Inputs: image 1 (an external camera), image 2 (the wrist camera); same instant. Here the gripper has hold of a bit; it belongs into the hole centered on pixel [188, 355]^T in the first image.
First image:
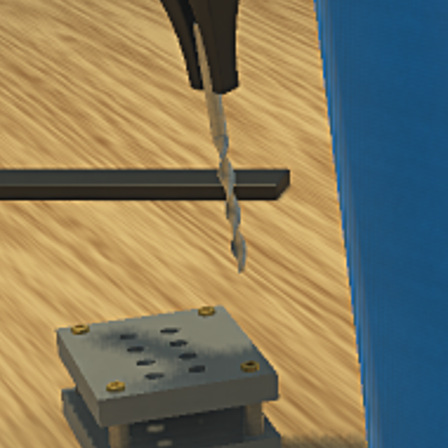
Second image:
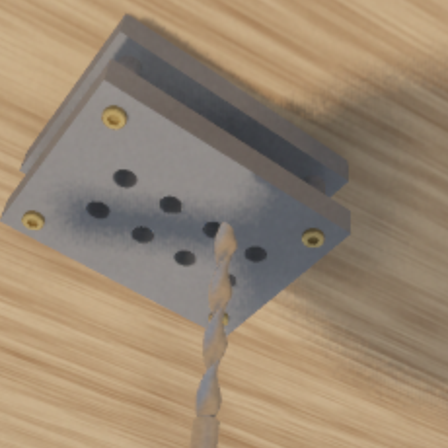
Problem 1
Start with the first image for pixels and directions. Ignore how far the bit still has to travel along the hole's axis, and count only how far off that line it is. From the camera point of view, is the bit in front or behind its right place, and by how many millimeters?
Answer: Behind, 10.5 mm
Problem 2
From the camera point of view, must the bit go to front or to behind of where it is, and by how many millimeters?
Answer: To front, 10.5 mm
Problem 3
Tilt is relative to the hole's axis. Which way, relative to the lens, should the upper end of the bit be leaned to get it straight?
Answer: Away from the lens
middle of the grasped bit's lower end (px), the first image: [242, 269]
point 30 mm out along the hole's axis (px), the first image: [179, 242]
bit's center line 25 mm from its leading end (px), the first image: [227, 179]
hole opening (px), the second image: [214, 230]
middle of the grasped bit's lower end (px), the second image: [227, 229]
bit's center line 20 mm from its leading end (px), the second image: [217, 324]
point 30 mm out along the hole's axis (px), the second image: [199, 343]
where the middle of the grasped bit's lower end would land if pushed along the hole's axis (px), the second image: [234, 163]
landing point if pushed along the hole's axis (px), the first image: [246, 337]
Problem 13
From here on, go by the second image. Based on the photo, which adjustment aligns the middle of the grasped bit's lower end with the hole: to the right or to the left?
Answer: left
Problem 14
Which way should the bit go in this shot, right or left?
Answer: It should go left.
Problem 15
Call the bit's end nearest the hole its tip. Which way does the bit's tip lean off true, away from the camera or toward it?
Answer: Toward
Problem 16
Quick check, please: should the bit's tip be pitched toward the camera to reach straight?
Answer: No
